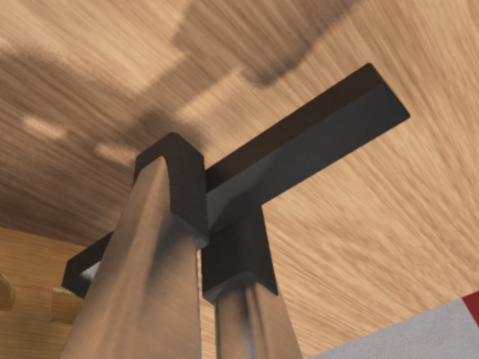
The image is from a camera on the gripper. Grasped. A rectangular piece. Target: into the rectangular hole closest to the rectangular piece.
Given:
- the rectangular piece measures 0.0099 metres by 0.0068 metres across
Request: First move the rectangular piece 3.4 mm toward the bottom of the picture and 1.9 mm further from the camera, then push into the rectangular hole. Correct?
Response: Not yet. Tilt the rectangular piece's rear end 6.2 deg toward the top of the picture and 7.4 deg nearer to the camera, pivoting on its tip. Roll it 13.6 deg anticlockwise, as seen from its rear end. Then make that move, and push it straight in.

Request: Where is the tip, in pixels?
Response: (79, 283)

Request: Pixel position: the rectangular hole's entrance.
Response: (72, 307)

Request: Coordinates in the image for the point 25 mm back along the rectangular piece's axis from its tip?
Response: (153, 236)

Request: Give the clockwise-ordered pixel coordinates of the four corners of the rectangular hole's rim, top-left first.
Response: (53, 288), (90, 295), (91, 326), (51, 321)

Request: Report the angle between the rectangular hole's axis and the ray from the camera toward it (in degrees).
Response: 36.7

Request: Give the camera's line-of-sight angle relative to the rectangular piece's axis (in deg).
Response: 46.3

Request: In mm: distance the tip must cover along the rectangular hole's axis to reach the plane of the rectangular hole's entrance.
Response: 9.5 mm

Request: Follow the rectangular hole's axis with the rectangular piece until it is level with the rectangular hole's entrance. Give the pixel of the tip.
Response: (59, 300)

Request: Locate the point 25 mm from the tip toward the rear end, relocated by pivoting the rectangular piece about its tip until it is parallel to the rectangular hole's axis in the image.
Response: (139, 232)

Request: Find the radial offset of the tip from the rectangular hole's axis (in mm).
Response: 3.9
